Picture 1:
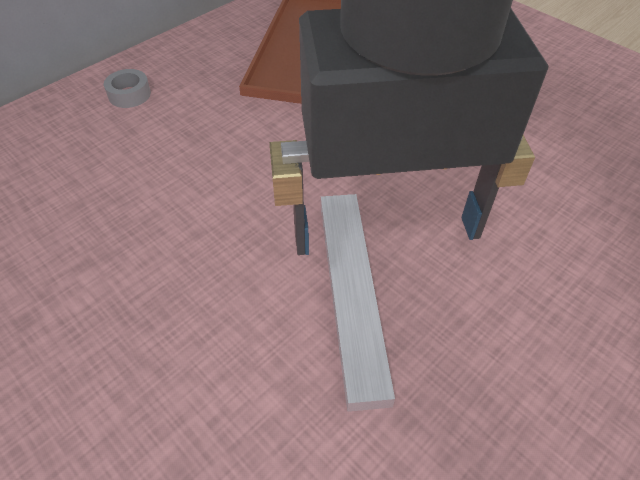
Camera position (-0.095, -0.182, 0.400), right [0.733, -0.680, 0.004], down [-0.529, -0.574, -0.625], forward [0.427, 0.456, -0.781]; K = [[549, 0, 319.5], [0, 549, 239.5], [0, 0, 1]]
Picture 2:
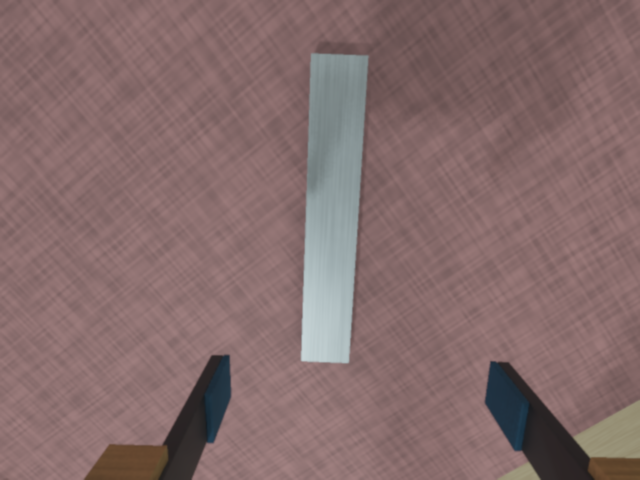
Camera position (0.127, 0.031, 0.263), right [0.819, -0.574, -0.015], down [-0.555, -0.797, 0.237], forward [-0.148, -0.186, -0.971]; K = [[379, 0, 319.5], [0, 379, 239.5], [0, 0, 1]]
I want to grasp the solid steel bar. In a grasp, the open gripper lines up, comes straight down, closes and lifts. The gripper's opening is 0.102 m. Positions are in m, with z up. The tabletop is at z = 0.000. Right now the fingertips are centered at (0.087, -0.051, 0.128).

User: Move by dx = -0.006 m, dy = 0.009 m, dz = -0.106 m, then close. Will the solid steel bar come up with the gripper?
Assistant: No
